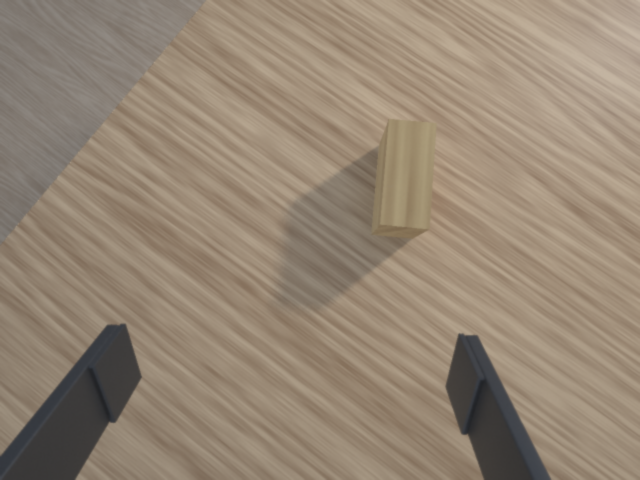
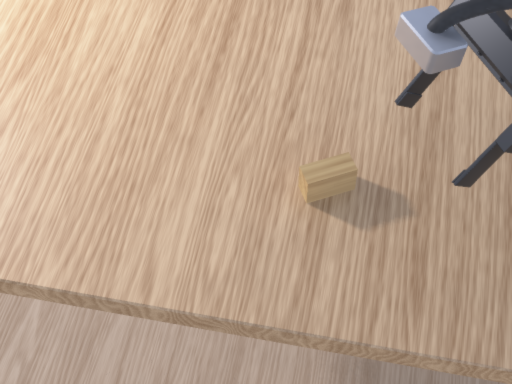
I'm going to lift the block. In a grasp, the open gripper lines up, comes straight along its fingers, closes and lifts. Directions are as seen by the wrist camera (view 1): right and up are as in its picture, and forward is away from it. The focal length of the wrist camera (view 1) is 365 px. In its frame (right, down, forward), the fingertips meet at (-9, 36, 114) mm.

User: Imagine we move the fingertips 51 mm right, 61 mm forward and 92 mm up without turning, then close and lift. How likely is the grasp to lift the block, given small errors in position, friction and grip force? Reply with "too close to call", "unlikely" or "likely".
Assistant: too close to call

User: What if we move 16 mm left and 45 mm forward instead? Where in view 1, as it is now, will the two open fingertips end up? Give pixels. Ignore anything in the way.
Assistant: (150, 319) and (376, 326)
